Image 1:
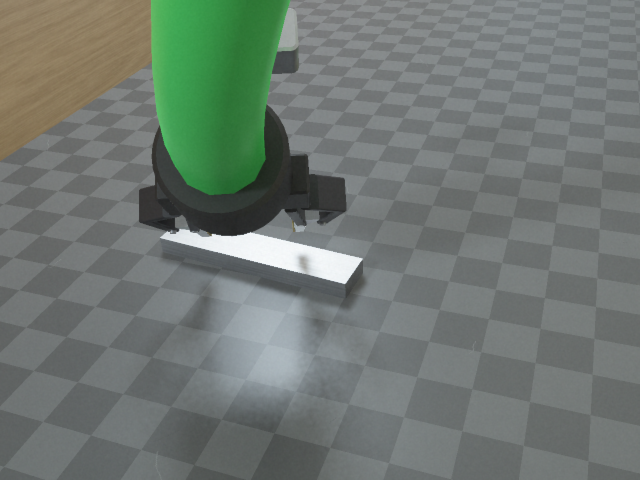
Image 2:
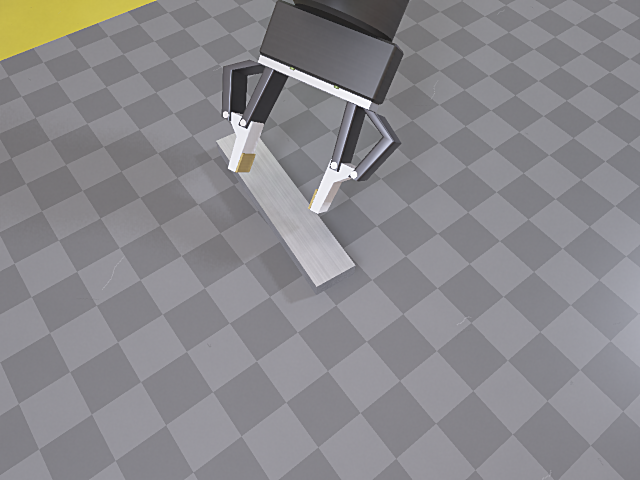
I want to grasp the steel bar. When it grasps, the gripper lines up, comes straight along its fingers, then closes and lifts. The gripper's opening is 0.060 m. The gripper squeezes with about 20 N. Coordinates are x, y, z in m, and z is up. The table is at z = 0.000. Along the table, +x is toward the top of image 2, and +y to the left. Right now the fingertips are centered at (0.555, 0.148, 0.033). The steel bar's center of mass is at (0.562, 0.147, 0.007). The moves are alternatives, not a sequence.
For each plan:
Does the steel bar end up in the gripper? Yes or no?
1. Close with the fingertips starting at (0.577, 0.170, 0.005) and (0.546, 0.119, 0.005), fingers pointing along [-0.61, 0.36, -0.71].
No
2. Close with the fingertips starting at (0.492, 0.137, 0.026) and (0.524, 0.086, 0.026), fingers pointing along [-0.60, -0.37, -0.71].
No
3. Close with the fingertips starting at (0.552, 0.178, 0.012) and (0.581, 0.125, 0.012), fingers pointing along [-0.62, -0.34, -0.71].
Yes
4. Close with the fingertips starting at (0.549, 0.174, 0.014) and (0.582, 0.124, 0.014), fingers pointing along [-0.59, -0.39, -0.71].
Yes
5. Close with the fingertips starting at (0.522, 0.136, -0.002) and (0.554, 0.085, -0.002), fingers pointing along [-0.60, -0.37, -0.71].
No
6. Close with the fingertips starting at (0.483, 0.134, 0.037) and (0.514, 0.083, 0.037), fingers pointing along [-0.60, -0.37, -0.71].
No
